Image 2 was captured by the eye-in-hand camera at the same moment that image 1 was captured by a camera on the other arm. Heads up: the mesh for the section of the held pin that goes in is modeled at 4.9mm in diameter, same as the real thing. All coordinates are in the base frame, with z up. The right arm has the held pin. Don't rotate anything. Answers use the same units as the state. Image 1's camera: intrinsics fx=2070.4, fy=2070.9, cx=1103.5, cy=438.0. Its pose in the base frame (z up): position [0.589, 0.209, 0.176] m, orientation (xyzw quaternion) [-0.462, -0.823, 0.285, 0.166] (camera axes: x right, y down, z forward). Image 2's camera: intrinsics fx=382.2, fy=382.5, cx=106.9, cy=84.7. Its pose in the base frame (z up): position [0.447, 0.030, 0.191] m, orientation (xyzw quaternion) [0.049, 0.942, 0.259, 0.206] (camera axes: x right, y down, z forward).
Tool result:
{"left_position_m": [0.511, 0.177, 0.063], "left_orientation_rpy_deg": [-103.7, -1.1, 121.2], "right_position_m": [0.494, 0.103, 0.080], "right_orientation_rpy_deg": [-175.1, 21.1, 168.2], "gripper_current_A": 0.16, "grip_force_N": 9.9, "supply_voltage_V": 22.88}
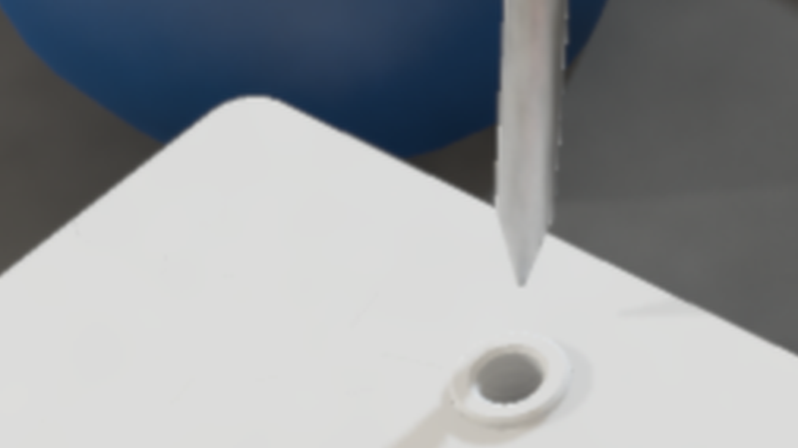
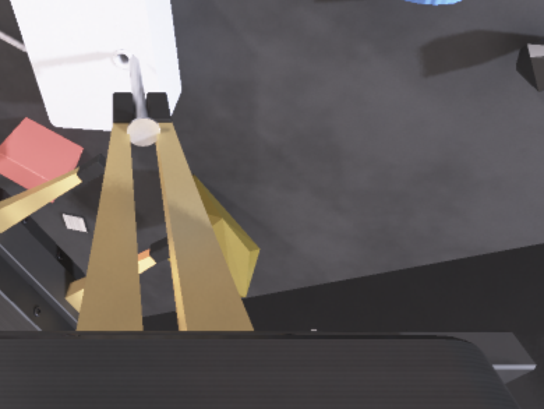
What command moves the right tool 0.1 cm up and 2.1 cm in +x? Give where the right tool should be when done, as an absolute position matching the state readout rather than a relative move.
[0.515, 0.103, 0.081]
